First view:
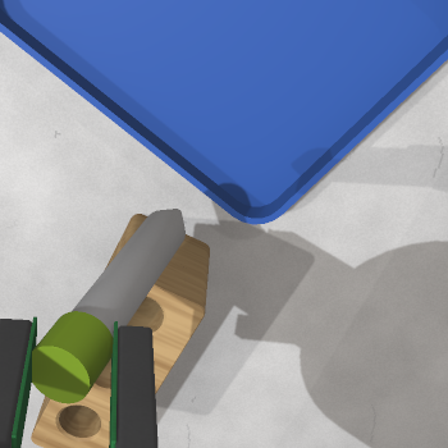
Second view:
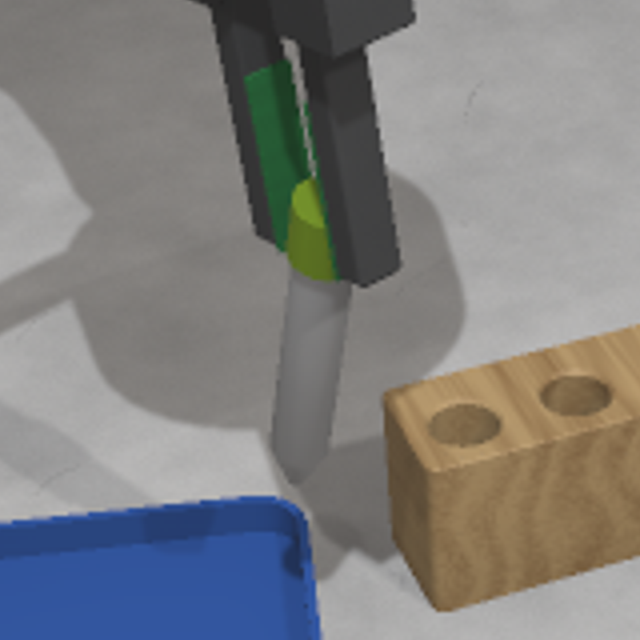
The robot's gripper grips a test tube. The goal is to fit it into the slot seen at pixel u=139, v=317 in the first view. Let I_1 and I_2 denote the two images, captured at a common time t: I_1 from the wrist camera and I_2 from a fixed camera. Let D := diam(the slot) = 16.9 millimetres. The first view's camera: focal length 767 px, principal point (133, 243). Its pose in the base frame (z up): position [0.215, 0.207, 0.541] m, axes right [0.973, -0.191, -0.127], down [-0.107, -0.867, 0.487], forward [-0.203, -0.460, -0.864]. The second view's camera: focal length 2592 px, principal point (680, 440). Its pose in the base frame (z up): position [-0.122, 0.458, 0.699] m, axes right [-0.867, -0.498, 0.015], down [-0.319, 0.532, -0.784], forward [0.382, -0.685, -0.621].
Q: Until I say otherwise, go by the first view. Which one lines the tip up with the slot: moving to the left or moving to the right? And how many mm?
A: Left, 5.7 mm
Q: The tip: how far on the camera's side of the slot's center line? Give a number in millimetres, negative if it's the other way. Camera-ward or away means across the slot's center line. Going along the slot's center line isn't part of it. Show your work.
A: The first view: tip at (177, 213), slot at (139, 317)
The second view: tip at (294, 480), slot at (464, 422)
Let g be the gap along the axis, d the offset away from the first view's camera, and s the offset to the right in the first view
s ≈ 5.7 mm
In the first view it looks -35.2 mm out along the axis: 0.58 g + 0.81 d - 0.01 s = -35.2
In the second view it looks -39.4 mm across the axis (right is positive): 0.82 d - 0.58 s = -39.4
Solving: g = 0.9 mm, d = -44.0 mm
=> 44.0
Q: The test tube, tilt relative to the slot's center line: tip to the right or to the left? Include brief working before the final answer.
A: Tip at (177, 213)
50 mm back along its center line: (119, 291)
If it were straight, that would be at (162, 298)
The difference has a component of 43.9 px to the left
At about 3.73 px/mm, that's 43.9 / 3.73 = 11.8 mm
Its tail end leans asin(11.8 / 50) = 14° that way, so its tip points to the right
=> Right
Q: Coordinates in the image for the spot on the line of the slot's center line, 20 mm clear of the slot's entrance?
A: (132, 351)
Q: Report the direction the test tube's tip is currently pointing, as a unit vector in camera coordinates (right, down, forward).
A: [0.36, -0.46, 0.81]
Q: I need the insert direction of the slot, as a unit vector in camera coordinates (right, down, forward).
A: [0.13, -0.49, 0.86]
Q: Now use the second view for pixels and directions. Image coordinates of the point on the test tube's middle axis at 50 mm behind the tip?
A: (314, 329)
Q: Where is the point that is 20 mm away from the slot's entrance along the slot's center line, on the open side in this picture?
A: (461, 354)
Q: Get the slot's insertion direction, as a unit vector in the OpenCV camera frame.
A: [-0.02, 0.78, 0.62]
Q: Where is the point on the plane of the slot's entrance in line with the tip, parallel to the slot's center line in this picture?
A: (295, 485)
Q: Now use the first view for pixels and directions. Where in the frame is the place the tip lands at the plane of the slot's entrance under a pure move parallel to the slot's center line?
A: (177, 211)
